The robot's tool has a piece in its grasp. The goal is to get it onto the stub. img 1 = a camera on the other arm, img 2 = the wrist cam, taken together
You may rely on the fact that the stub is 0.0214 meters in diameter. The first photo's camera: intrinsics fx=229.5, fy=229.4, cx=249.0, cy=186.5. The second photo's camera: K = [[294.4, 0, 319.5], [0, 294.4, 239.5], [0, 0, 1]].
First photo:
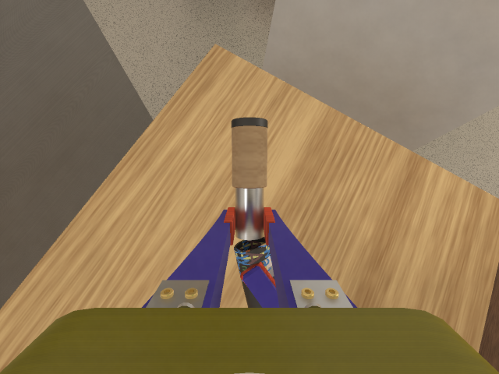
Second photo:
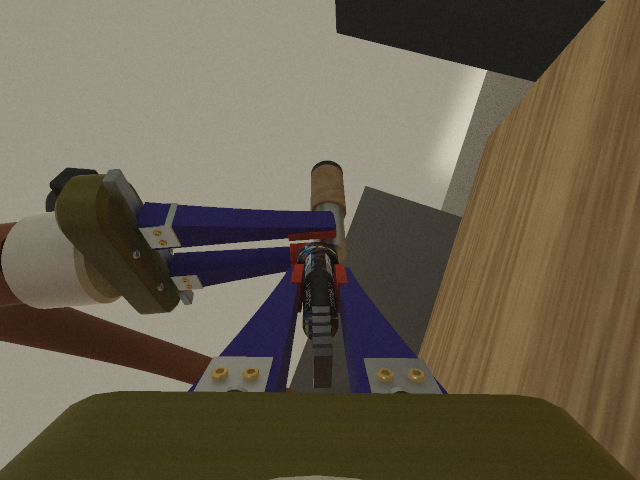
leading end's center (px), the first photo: (250, 243)
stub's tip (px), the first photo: (249, 235)
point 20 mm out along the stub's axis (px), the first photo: (249, 260)
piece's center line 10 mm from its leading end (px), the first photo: (253, 256)
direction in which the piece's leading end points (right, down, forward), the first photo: [-0.24, -0.96, -0.13]
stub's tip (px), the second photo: (329, 254)
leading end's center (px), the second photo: (317, 258)
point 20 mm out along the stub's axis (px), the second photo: (330, 281)
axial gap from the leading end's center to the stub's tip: 3 mm
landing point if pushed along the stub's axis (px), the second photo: (317, 253)
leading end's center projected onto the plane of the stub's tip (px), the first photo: (250, 238)
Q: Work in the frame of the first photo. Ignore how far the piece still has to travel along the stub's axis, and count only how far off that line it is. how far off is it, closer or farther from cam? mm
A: closer, 8 mm
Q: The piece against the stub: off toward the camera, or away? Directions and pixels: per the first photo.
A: toward the camera
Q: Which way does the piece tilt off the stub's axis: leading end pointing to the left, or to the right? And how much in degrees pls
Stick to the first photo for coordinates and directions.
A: left, 14°
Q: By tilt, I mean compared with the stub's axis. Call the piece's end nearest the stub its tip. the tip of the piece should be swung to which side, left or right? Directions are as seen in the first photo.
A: right
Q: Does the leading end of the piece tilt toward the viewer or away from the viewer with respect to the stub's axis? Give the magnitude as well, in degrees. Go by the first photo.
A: toward, 2°
